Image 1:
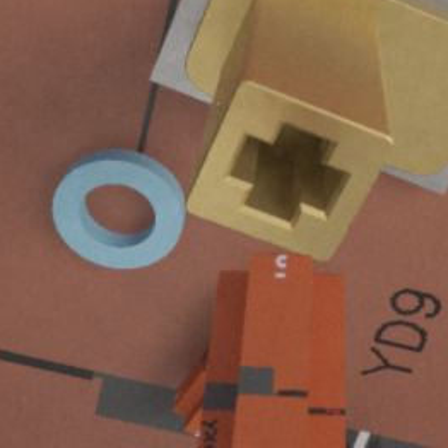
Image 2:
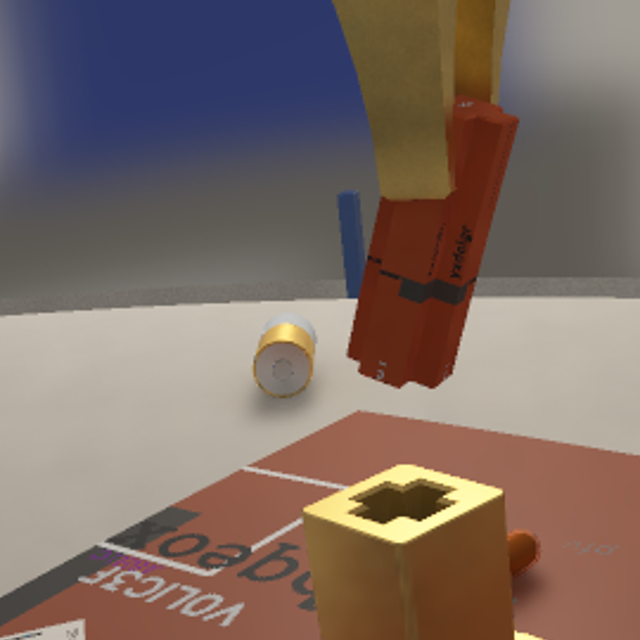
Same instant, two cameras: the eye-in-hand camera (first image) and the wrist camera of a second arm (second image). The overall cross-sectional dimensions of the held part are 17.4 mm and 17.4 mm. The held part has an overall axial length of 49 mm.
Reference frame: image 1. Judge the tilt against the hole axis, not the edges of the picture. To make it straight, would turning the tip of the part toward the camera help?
No
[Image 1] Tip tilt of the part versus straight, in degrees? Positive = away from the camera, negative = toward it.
-19°
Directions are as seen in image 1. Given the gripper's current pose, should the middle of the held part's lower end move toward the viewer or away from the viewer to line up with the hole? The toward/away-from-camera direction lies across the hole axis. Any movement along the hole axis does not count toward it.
Toward
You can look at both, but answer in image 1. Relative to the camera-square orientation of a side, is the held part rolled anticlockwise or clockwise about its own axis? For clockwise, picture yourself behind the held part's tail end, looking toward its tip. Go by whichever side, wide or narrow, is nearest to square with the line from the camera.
Anticlockwise
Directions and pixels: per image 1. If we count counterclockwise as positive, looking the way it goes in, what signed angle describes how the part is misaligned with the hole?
22°
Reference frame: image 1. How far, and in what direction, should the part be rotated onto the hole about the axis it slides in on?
22 degrees clockwise
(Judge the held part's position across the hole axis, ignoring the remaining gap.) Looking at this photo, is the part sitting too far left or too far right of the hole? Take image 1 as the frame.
It's sitting too far right.
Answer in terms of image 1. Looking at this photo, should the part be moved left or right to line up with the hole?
It should be moved left.
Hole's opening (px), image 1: [286, 177]
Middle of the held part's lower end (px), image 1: [282, 286]
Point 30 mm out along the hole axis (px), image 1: [276, 296]
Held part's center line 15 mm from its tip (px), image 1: [276, 389]
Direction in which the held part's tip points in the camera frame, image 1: [0.04, -0.68, 0.73]
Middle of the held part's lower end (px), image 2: [398, 367]
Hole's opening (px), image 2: [402, 500]
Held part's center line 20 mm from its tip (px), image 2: [423, 264]
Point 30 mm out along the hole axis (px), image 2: [386, 345]
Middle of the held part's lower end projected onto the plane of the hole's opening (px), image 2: [412, 499]
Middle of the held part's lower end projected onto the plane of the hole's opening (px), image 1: [290, 185]
